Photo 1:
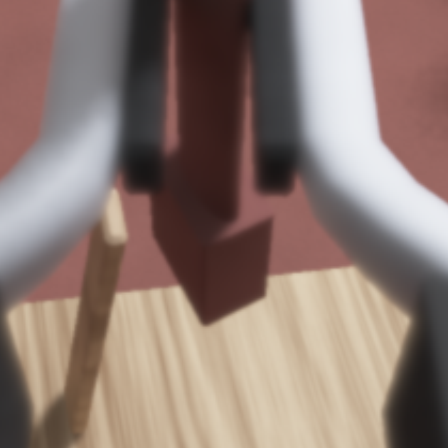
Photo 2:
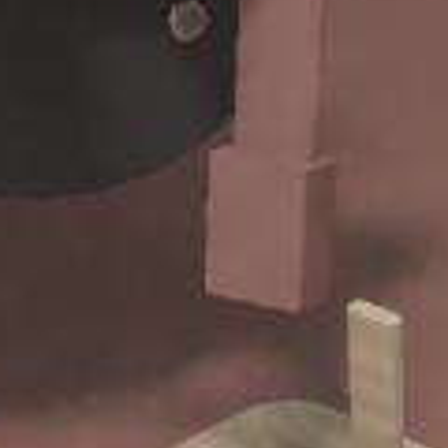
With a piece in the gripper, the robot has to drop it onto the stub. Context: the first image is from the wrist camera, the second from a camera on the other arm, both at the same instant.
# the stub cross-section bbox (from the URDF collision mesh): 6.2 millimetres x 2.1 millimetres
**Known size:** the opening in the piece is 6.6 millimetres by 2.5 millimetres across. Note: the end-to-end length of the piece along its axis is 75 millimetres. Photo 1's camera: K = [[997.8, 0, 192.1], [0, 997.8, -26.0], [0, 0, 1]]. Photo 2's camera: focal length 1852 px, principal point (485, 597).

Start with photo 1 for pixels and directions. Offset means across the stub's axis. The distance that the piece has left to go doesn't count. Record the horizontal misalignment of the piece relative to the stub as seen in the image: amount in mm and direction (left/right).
10 mm right
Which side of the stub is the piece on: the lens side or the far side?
the lens side
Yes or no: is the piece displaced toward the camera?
Yes
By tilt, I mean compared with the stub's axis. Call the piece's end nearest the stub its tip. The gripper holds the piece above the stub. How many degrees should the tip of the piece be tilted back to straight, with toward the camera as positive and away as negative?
+6.5°
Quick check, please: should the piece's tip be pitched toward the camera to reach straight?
Yes
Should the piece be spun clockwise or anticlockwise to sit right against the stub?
clockwise
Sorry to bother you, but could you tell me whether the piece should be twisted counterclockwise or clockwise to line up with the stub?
Clockwise
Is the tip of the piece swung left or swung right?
It's swung right.
